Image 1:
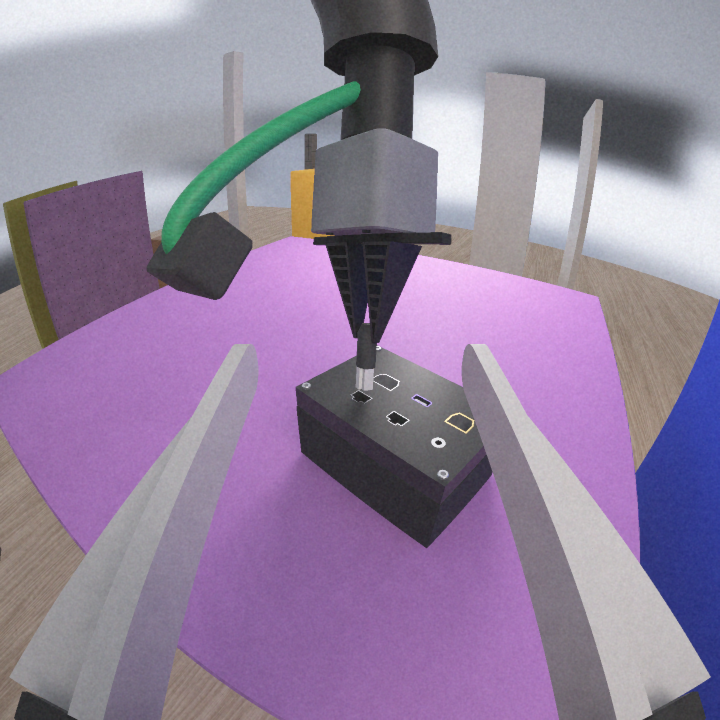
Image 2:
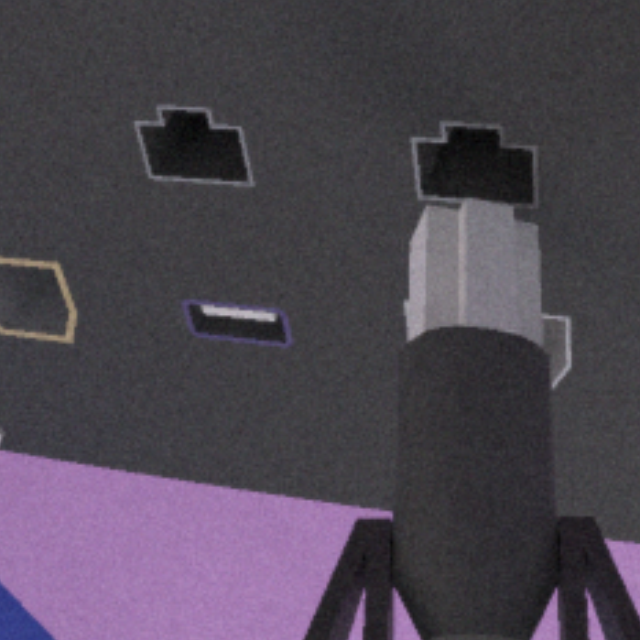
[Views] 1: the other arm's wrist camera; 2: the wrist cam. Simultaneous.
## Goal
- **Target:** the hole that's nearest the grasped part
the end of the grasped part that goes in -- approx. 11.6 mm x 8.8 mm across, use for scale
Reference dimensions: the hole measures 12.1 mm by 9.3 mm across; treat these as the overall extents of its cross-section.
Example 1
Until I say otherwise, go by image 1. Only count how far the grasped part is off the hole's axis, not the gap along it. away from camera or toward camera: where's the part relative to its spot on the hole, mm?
away from camera, 3.1 mm
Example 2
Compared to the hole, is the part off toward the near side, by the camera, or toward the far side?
Toward the far side, 3.1 mm.
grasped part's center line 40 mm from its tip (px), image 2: (475, 607)
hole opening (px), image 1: (361, 396)
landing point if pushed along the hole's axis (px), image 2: (483, 200)
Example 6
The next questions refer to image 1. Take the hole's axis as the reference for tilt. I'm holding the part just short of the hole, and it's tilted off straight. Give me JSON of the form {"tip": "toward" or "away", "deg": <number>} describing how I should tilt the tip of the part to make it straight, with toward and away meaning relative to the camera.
{"tip": "away", "deg": 18}
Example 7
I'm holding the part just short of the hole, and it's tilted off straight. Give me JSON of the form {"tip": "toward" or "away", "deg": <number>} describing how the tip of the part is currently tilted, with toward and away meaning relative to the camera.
{"tip": "toward", "deg": 18}
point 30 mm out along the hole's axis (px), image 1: (362, 359)
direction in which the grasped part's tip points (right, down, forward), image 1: [-0.05, 0.97, 0.24]
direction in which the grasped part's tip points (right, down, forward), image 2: [-0.01, -0.84, 0.54]
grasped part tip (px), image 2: (473, 231)
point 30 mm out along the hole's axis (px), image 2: (402, 381)
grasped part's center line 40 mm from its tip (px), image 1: (367, 329)
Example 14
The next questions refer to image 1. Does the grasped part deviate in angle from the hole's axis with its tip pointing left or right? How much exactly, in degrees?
left, 1 degree
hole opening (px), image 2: (475, 172)
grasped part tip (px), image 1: (364, 387)
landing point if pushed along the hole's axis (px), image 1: (364, 394)
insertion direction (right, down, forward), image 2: [0.20, -0.68, 0.70]
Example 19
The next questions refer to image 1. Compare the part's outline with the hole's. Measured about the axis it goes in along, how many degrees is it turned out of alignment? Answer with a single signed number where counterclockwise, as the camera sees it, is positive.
-22 degrees
